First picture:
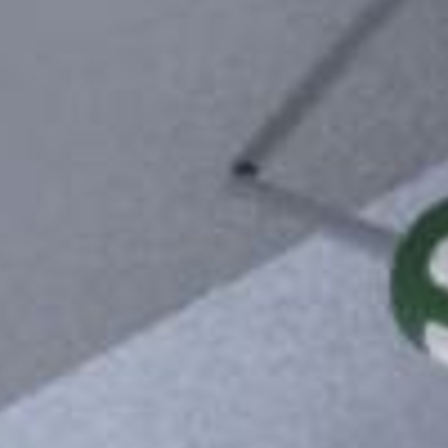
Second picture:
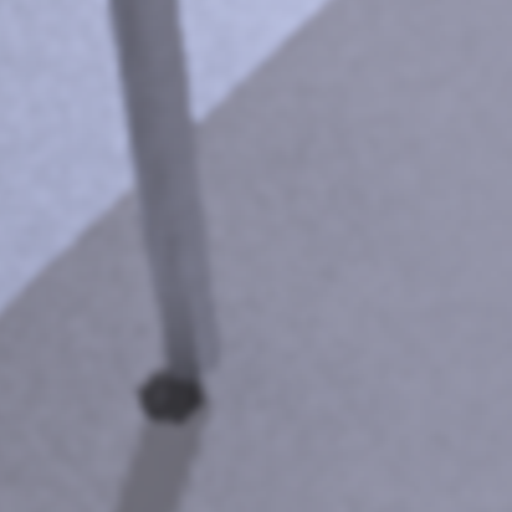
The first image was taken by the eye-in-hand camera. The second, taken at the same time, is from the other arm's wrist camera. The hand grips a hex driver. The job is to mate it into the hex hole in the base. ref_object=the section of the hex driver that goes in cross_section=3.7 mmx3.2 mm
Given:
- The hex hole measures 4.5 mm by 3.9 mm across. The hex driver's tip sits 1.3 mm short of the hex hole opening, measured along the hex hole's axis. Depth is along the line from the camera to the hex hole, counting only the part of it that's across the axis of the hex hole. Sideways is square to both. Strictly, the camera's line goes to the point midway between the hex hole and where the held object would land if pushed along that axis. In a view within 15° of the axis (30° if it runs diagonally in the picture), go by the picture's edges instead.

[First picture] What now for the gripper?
Tilt the hex driver's back end 3° toward the bottom of the picture, pivoting on its leading end. Roll it 3° counterclockwise, as seen from its back end. Move the hex driver 1.7 mm toward the top of the picture and 1.3 mm to the far side. Then guide it straight in.
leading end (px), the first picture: [235, 185]
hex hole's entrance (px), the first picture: [245, 175]
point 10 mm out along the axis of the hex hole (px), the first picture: [280, 193]
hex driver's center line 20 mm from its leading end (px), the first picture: [312, 216]
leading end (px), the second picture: [192, 360]
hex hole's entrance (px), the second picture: [170, 395]
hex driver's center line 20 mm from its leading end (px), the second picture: [166, 170]
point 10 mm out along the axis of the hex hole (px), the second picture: [158, 298]
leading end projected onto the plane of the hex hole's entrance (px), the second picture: [193, 372]
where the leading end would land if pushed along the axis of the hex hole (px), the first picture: [231, 183]
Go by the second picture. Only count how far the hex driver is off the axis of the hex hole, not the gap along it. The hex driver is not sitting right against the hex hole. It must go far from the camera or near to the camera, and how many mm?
Near to the camera, by 1.5 mm.
